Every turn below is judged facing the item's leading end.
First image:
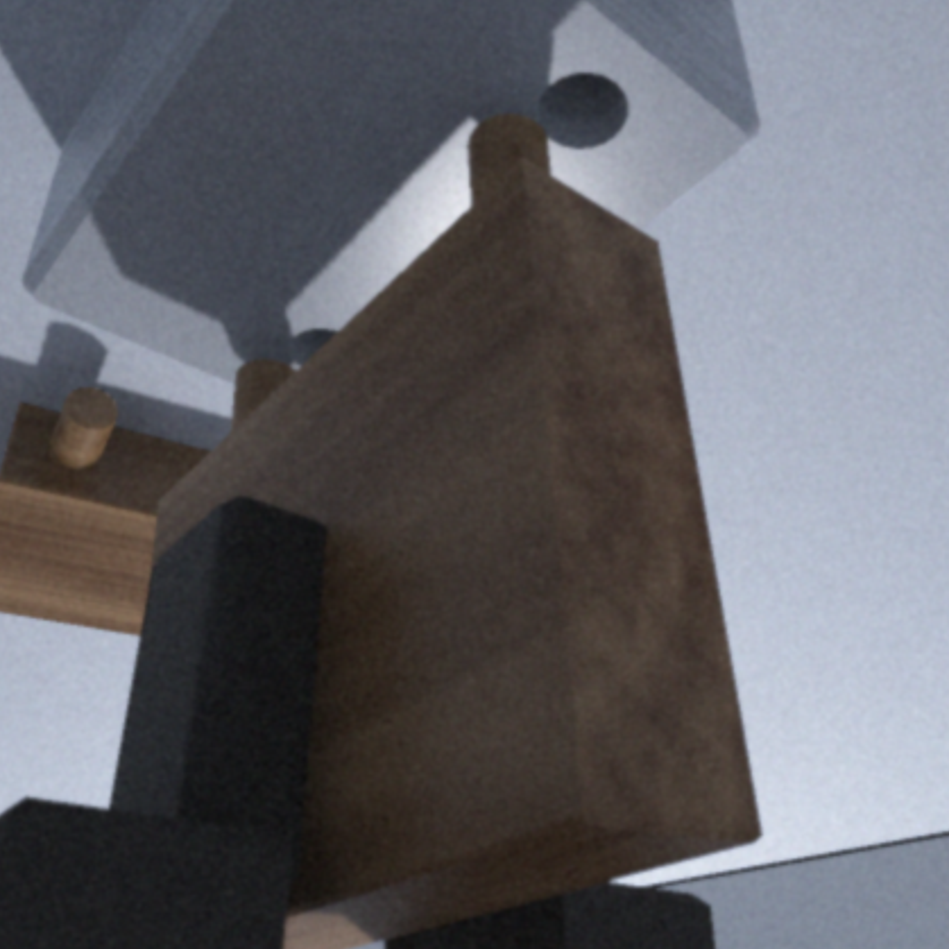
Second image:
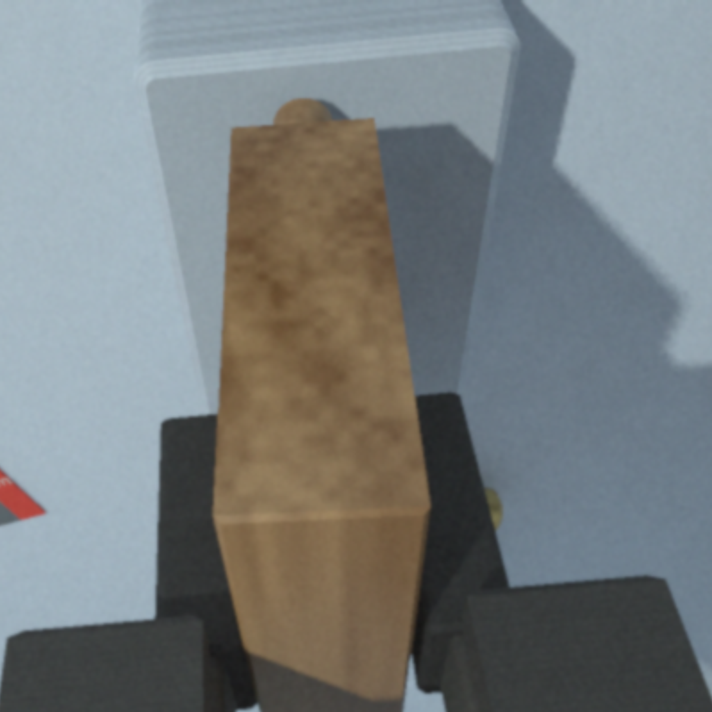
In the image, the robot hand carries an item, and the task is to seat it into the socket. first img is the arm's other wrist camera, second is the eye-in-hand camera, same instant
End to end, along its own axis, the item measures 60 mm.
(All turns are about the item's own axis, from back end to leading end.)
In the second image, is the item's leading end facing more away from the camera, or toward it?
away
